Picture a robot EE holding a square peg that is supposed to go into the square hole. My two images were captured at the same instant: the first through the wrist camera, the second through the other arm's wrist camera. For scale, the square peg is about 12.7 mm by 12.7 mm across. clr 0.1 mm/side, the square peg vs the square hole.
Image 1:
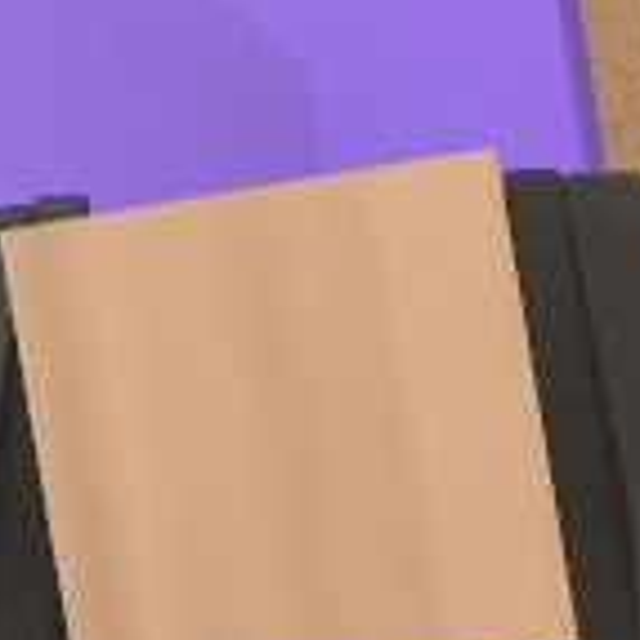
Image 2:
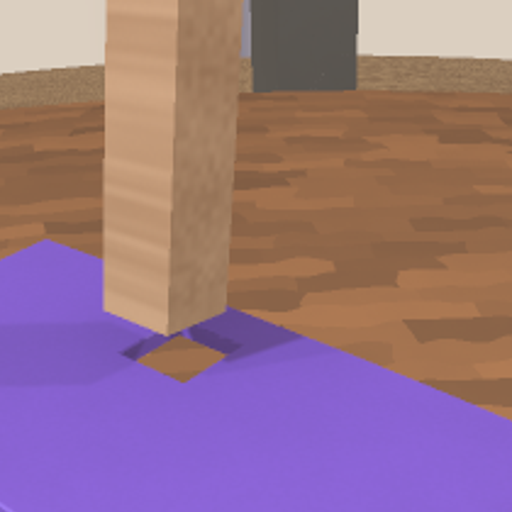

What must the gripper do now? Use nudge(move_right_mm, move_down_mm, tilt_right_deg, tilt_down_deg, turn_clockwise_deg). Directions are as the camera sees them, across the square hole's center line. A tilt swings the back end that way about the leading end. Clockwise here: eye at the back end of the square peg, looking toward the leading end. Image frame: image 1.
nudge(1.4, 1.5, -7, 2, 0)
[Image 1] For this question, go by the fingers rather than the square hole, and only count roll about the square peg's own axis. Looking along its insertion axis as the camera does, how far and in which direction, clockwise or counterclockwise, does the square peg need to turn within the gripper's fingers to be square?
It needs to turn 6.5° clockwise in the fingers.
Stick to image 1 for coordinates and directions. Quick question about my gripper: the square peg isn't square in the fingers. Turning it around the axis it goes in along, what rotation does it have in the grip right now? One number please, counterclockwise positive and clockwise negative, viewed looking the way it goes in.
6.5°
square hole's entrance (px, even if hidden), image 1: (358, 301)
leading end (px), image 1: (321, 283)
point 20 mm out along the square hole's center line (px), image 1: (312, 332)
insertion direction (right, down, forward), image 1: [0.19, -0.06, 0.98]
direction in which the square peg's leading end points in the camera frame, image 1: [0.06, -0.04, 1.00]
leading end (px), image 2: (164, 310)
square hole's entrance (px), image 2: (180, 348)
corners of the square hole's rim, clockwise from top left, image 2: (120, 352), (178, 319), (241, 345), (183, 382)
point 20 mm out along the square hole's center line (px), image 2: (174, 226)
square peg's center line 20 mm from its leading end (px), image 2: (169, 179)
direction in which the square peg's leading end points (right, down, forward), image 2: [-0.03, 0.86, 0.52]
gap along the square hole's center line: 6.4 mm
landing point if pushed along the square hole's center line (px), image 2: (167, 348)
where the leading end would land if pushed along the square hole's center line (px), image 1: (335, 275)
